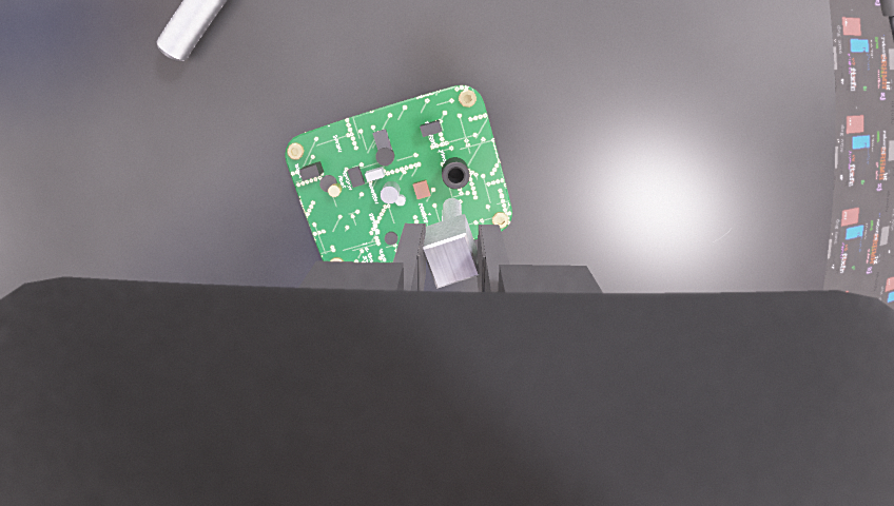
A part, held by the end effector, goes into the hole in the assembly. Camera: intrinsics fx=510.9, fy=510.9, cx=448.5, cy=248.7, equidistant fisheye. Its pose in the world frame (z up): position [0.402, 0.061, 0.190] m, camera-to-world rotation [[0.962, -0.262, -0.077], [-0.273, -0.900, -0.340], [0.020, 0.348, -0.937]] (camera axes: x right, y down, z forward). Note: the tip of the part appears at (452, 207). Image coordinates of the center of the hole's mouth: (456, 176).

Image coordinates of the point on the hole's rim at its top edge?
(456, 168)
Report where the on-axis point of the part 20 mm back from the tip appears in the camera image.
(451, 227)
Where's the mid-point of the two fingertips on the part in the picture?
(451, 248)
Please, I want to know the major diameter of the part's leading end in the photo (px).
19
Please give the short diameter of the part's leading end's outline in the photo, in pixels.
18
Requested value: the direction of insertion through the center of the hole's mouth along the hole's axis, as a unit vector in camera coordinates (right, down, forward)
[-0.02, -0.35, 0.94]
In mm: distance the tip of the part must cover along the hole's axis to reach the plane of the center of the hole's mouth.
Unclear when looking along the axis: probably 20 to 40 mm. A side view would help.
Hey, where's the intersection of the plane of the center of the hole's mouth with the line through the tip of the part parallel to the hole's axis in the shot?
(449, 182)
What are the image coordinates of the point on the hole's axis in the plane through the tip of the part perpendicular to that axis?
(459, 199)
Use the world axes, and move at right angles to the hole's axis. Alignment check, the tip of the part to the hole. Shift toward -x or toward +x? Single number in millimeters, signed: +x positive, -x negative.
2.8
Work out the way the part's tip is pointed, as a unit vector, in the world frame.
[0.03, -0.01, -1.00]
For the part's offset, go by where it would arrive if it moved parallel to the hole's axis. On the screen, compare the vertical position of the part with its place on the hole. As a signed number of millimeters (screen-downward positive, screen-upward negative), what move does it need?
-2.4 mm
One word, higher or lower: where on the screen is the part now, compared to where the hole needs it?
lower
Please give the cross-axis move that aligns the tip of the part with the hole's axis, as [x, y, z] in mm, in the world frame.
[2.8, 1.7, 0.0]
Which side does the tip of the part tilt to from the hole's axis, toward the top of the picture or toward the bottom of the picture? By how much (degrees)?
0°
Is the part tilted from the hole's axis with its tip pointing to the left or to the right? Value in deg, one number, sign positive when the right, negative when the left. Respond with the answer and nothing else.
2
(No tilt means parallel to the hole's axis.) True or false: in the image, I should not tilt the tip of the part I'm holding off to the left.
False
